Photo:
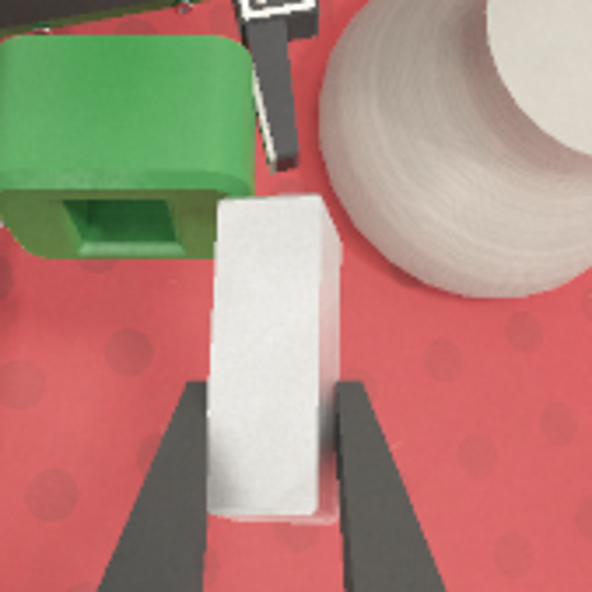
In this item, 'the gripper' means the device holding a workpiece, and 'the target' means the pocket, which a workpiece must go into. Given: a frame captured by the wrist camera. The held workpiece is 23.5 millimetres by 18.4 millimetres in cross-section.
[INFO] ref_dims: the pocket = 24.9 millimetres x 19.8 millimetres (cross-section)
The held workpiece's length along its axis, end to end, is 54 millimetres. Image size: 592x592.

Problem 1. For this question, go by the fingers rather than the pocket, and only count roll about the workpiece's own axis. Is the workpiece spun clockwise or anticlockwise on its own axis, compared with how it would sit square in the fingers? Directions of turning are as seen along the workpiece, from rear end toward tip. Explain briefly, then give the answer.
Across its tip, its midline runs from (240, 219) to (326, 215)
Square in the fingers, that would run from (238, 216) to (327, 218)
So it's rolled about 12° anticlockwise
Answer: anticlockwise
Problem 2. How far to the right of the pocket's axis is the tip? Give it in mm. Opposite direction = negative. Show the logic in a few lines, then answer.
Tip at (282, 217), pocket at (121, 228)
Gap along the axis ≈ 2.1 mm
Pushed straight in, it lands at (282, 207)
Its miss has a component of 160.6 px to the right
Scale that way ≈ 5.21 px/mm
Offset = 160.6 / 5.21 = 30.8 mm
Answer: 30.8
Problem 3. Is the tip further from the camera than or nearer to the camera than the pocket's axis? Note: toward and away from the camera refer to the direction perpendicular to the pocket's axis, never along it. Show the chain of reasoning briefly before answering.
Tip at (282, 217), pocket at (121, 228)
Gap along the axis ≈ 2.1 mm
Pushed straight in, it lands at (282, 207)
Its miss has a component of 27.2 px nearer to the camera
Scale that way ≈ 2.04 px/mm
Offset = 27.2 / 2.04 = 13.3 mm
Answer: nearer
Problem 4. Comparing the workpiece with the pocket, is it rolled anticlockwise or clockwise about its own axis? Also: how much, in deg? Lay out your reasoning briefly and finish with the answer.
Across its tip, its midline runs from (240, 219) to (326, 215)
Matched to the pocket, that would run from (238, 216) to (327, 218)
So it's rolled about 12° anticlockwise
Answer: anticlockwise, 12 degrees
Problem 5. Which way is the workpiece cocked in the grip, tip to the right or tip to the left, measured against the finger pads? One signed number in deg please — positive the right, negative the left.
1
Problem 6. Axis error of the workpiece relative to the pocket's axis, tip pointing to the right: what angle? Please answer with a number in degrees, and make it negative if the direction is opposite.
1
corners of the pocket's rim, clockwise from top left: (57, 202), (163, 202), (177, 251), (83, 251)
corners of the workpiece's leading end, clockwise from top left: (225, 198), (316, 193), (335, 235), (253, 239)
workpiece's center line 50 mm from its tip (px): (275, 493)
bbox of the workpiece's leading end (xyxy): [225, 193, 335, 239]
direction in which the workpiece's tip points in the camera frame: [0.03, -0.95, 0.33]
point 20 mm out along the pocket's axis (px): (114, 325)
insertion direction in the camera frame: [0.00, -0.93, 0.36]
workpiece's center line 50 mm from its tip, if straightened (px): (282, 491)
